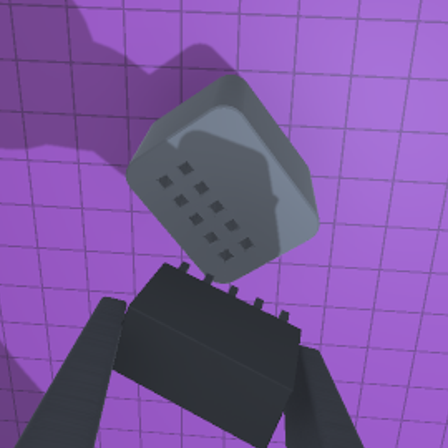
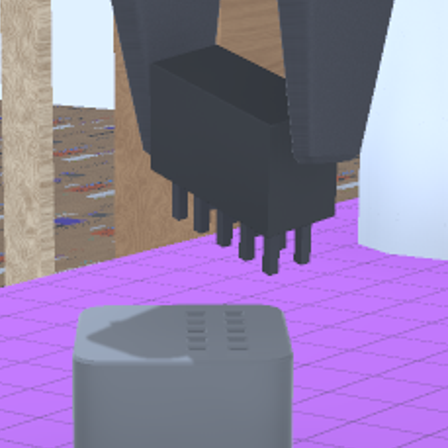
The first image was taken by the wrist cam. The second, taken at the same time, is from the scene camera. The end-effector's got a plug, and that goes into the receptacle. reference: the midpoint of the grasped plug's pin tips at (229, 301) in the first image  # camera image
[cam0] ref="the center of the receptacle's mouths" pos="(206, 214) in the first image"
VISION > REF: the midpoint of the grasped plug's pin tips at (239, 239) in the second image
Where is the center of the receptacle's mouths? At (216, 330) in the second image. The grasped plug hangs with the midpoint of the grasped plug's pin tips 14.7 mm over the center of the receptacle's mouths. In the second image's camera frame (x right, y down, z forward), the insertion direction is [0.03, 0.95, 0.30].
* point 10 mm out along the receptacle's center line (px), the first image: (202, 232)
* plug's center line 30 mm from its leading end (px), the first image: (201, 365)
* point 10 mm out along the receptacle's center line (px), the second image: (216, 281)
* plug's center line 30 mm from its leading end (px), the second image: (242, 105)
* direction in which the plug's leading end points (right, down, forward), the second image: [0.06, 0.84, 0.54]
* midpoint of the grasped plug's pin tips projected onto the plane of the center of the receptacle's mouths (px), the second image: (238, 308)
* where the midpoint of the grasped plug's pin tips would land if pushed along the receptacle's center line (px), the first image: (232, 269)
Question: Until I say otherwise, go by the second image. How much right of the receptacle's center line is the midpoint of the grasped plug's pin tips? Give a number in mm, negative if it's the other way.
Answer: 4.6
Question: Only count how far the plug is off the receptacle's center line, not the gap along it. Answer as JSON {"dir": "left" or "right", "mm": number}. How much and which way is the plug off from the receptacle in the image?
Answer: {"dir": "right", "mm": 4.6}
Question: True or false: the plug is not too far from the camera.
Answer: False
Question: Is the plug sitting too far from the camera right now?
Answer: Yes
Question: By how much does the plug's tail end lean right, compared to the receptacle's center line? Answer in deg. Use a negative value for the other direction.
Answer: 0
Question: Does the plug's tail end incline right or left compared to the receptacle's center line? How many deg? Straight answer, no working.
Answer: 0 deg
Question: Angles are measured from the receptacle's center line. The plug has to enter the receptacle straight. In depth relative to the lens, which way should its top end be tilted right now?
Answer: Away from the lens
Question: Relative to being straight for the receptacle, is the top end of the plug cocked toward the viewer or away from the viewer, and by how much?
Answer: Toward the viewer, 16°
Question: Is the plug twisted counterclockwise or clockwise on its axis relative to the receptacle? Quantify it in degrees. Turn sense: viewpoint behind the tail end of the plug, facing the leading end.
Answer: counterclockwise, 35 deg
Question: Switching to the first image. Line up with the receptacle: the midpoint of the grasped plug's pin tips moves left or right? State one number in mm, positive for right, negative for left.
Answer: -10.6
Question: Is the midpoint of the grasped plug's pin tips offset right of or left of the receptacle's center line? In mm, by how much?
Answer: right, 10.6 mm
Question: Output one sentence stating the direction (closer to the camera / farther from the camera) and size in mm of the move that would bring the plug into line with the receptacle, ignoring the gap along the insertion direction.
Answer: Move it 19.0 mm closer to the camera.
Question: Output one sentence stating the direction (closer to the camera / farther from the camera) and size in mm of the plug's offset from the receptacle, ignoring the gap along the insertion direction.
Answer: The plug is 19.0 mm farther from the camera.
